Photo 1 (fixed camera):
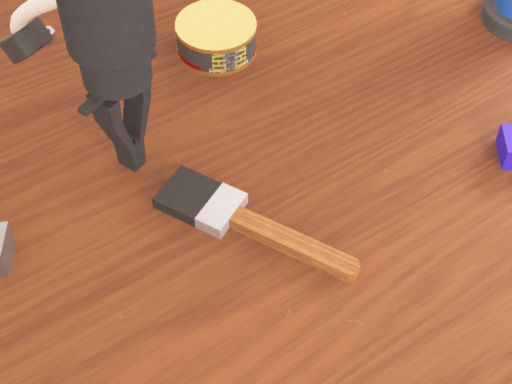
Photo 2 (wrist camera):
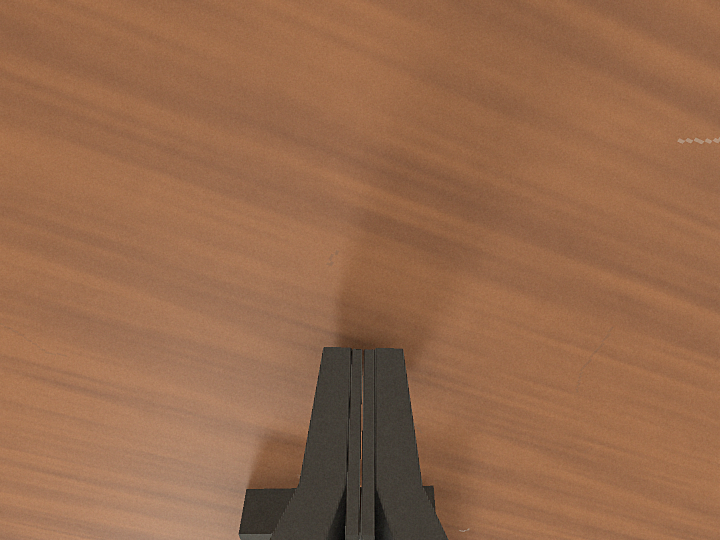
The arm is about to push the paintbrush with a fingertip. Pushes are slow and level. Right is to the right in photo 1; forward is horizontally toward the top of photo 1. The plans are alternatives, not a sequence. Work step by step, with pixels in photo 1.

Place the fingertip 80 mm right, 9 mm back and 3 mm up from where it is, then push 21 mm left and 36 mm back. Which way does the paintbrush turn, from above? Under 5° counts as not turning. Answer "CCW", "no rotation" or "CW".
Center of mass: (237, 218)
Path: (218, 167) to (193, 198)
Looking along the push, its line passes 45 mm right of the center of mass.
Pushing on the right turns it counterclockwise.
Answer: CCW

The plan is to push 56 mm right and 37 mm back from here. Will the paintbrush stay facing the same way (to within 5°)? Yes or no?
Center of mass: (237, 218)
Path: (132, 162) to (190, 193)
The line of the push goes through the center of mass.
That leaves almost no lever to turn it.
Answer: Yes

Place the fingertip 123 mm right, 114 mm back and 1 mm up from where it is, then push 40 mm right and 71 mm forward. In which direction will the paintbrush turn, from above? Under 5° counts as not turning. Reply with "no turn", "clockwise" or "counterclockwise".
Center of mass: (237, 218)
Path: (265, 263) to (309, 198)
Looking along the push, its line passes 44 mm right of the center of mass.
Pushing on the right turns it counterclockwise.
Answer: counterclockwise

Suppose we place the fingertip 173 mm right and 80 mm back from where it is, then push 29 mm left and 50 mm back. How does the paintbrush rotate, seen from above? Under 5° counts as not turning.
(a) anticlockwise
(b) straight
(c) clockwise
Center of mass: (237, 218)
Path: (322, 231) to (291, 280)
Looking along the push, its line passes 71 mm left of the center of mass.
Pushing on the left turns it clockwise.
Answer: c

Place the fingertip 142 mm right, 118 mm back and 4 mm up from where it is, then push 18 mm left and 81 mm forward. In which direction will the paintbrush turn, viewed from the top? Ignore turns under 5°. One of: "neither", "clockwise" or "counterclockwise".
Center of mass: (237, 218)
Path: (287, 265) to (265, 191)
Looking along the push, its line passes 30 mm right of the center of mass.
Pushing on the right turns it counterclockwise.
Answer: counterclockwise
